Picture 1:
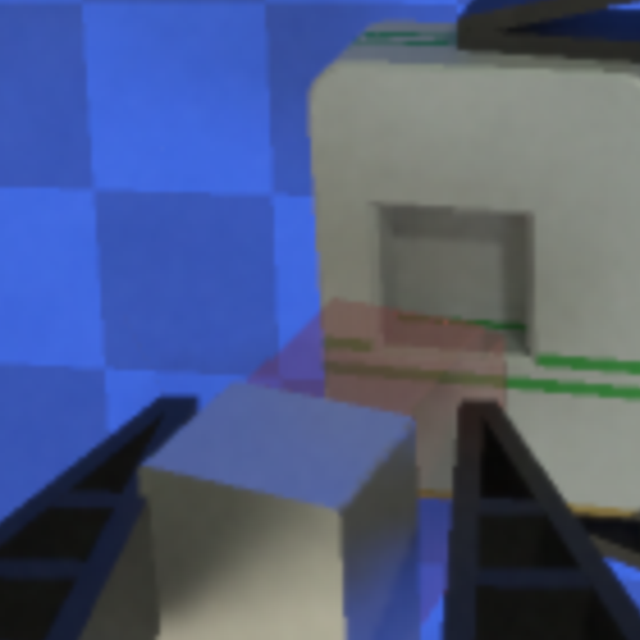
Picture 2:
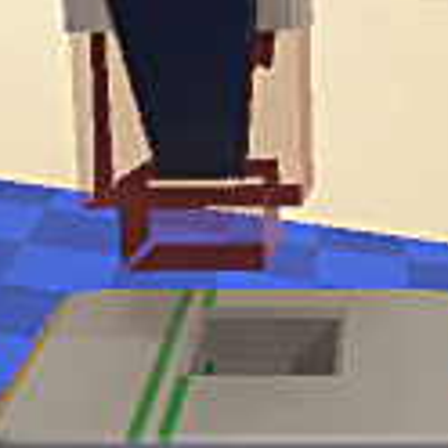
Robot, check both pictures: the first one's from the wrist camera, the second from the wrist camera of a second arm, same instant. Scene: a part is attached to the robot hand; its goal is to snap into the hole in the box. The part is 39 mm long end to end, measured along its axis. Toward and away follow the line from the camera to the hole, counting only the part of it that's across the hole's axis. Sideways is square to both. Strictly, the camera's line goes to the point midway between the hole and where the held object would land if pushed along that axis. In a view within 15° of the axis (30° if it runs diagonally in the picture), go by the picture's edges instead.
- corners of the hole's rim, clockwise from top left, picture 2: [205, 310], [338, 310], [333, 371], [184, 371]
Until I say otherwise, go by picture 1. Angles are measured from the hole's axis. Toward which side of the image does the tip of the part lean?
Right
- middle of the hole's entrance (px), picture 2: [265, 339]
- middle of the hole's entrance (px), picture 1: [451, 285]
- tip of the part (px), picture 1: [436, 385]
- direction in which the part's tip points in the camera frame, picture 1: [0.37, -0.35, 0.86]
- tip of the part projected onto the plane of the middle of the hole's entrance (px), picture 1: [458, 339]
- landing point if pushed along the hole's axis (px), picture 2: [209, 341]
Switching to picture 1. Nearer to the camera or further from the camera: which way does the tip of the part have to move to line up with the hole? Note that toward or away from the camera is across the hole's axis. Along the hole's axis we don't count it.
nearer
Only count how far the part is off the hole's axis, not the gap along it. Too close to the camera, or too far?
Too far.
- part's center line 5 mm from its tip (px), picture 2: [203, 212]
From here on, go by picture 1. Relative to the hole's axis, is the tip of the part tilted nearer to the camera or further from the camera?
nearer
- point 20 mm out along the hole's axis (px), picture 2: [259, 171]
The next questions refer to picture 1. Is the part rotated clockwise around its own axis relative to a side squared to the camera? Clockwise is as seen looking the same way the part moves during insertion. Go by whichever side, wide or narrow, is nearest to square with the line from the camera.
no
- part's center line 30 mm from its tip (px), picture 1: [298, 550]
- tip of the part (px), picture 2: [205, 256]
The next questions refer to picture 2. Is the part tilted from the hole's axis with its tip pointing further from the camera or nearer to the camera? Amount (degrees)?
nearer, 9°
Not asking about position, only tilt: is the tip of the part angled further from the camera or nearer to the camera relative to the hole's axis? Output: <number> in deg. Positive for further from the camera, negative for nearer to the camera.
-9
